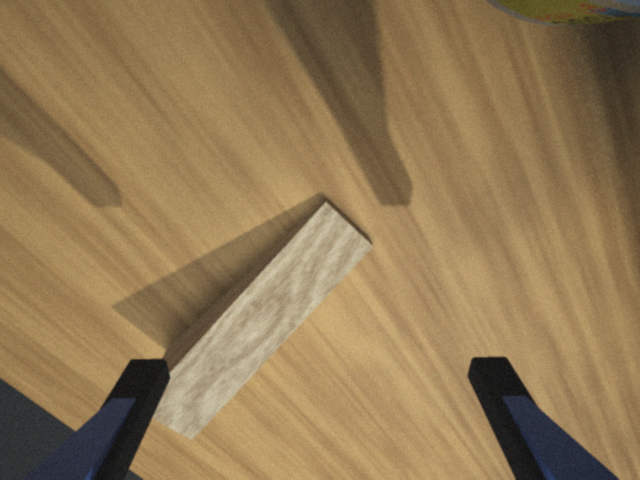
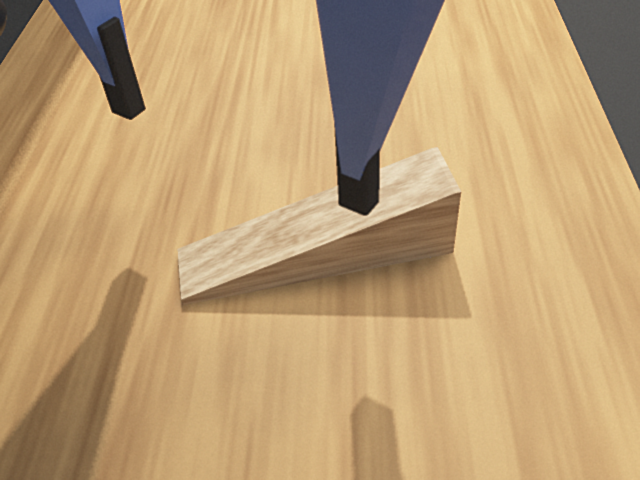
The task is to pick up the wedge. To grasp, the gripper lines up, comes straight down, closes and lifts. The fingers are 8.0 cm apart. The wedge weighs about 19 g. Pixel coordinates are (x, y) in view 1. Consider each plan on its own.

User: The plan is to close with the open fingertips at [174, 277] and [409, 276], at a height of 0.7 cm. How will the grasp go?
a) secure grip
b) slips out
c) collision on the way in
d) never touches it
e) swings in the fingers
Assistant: b

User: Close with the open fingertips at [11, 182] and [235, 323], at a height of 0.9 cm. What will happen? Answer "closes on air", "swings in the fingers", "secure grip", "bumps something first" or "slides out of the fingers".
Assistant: bumps something first

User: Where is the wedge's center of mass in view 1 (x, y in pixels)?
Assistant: [235, 336]

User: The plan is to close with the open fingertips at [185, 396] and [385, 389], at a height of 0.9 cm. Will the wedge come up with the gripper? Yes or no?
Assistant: No

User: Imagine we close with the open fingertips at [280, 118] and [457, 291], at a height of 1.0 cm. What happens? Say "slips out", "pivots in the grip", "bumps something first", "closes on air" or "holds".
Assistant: closes on air

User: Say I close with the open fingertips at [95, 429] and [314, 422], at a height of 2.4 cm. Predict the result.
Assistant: A finger catches its edge, and pushes it aside.
